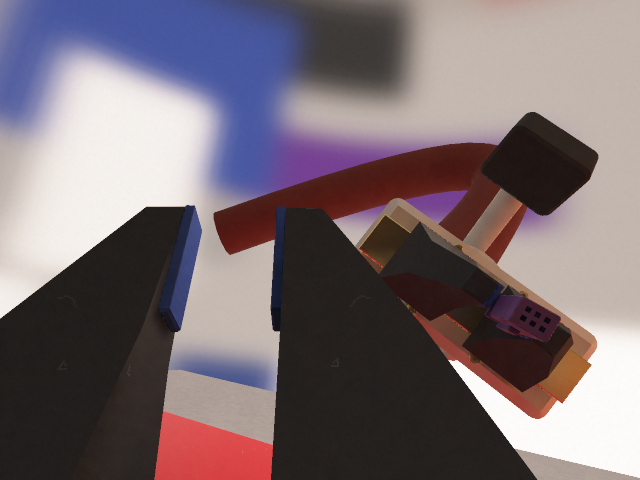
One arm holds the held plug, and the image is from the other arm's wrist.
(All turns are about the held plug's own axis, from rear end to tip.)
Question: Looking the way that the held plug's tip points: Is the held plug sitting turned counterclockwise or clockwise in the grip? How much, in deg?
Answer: Clockwise, 7°

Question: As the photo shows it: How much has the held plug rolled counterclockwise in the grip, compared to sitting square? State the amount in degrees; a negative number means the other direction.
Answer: +7

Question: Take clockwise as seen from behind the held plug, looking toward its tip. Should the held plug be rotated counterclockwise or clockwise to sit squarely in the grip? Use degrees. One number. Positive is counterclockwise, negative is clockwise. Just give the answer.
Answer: +7

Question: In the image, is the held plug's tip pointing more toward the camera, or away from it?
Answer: Toward

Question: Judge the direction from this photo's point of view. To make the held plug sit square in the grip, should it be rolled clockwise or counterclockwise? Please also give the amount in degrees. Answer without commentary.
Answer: Clockwise, 7°
